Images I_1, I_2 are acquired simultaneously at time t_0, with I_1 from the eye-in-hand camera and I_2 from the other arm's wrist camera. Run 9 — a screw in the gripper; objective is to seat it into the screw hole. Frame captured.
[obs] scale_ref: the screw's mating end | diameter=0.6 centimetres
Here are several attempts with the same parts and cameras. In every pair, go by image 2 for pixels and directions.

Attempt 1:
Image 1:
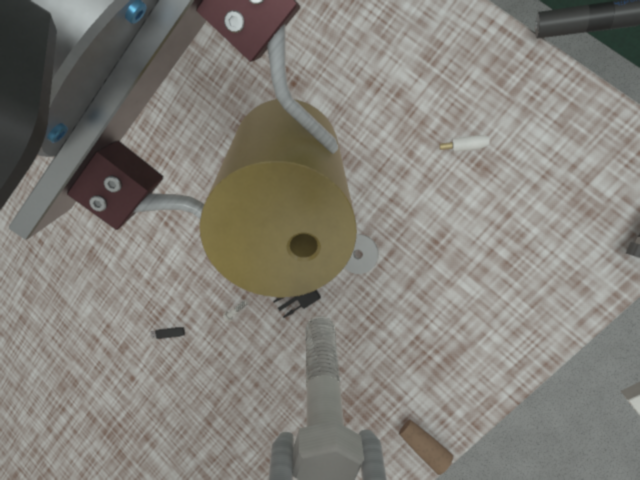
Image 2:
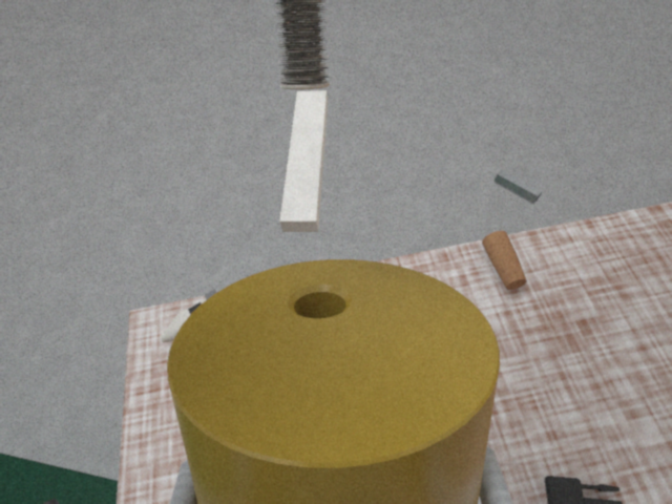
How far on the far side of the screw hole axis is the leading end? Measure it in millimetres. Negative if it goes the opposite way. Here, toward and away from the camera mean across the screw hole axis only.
4
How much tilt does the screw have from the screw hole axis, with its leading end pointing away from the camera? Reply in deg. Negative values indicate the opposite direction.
0
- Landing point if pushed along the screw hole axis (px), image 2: (316, 286)
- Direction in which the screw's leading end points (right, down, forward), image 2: [0.03, 0.90, 0.43]

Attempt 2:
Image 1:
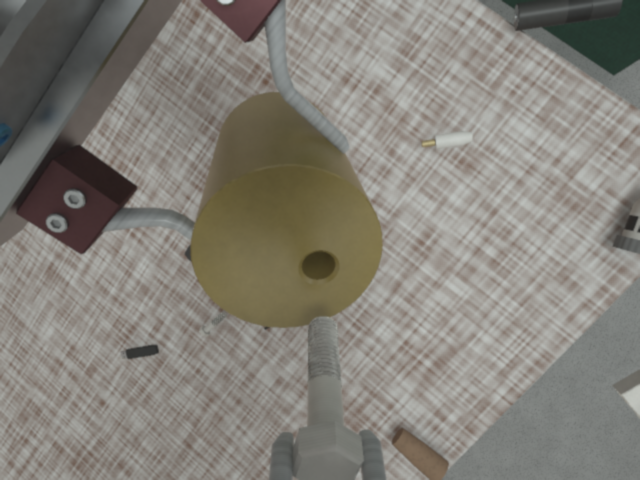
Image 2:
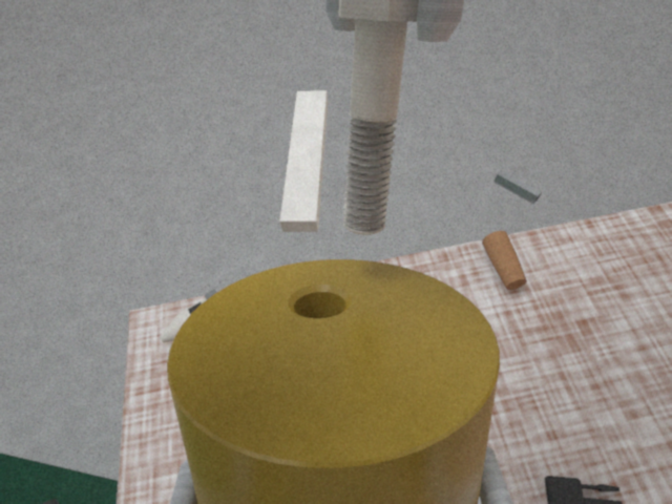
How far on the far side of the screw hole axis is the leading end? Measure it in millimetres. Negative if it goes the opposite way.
6
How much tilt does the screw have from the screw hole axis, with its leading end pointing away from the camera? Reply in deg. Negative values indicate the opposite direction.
4
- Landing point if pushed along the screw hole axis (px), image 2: (364, 277)
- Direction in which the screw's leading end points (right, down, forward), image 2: [-0.05, 0.87, 0.50]

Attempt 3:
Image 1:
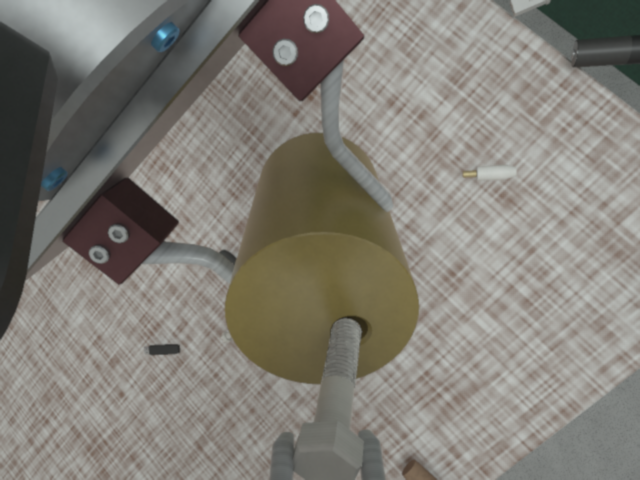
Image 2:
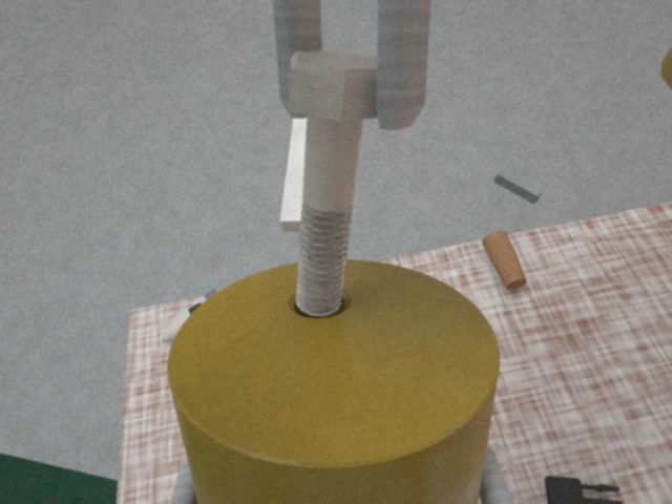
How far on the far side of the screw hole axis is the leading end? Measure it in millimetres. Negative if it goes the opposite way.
-2
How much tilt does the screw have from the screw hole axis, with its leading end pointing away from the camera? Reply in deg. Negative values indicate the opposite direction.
8
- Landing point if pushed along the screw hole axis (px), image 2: (318, 306)
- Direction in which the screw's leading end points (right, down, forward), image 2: [-0.09, 0.84, 0.54]
